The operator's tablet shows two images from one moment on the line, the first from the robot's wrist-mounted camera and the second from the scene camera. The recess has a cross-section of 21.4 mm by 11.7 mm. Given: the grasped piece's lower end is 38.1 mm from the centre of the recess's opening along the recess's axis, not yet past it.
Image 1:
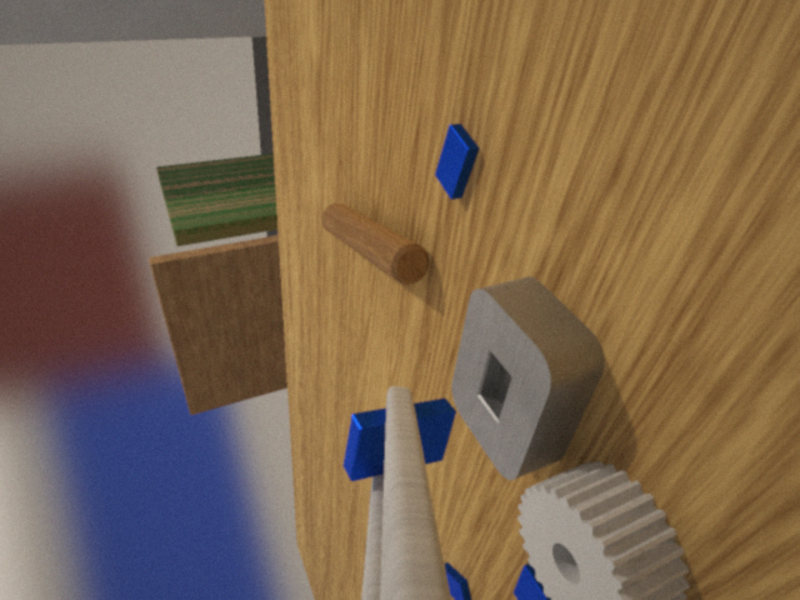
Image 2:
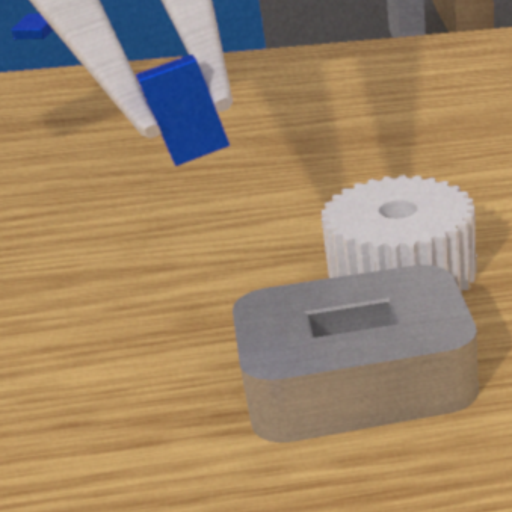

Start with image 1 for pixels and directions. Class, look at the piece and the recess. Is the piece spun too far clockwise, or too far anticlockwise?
anticlockwise

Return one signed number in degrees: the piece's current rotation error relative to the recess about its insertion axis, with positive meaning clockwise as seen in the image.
-9.4

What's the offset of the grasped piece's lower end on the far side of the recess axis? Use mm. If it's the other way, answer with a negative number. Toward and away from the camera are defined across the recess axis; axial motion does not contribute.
-40

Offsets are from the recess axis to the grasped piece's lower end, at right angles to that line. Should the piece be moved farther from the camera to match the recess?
Yes

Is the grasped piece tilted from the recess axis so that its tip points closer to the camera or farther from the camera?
Farther

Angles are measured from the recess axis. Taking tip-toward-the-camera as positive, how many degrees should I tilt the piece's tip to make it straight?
8.2 degrees

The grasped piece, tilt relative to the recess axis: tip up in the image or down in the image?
Down
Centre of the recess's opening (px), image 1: (493, 386)
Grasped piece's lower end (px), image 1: (445, 429)
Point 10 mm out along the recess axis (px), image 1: (467, 395)
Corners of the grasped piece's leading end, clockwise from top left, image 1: (446, 397), (457, 411), (443, 460), (433, 446)
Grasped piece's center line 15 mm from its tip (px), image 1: (387, 440)
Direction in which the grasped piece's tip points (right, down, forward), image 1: [0.88, -0.06, 0.47]
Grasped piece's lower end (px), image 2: (201, 153)
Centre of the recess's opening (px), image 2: (351, 317)
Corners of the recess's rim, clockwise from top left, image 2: (307, 312), (388, 299), (396, 322), (313, 336)
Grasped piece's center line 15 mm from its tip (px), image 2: (179, 99)
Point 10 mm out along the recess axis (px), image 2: (347, 284)
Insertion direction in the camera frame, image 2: [0.02, 0.81, 0.58]
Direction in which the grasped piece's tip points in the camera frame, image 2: [0.19, 0.76, 0.63]
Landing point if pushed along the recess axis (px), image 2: (226, 282)
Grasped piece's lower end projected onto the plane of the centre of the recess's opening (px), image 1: (573, 384)
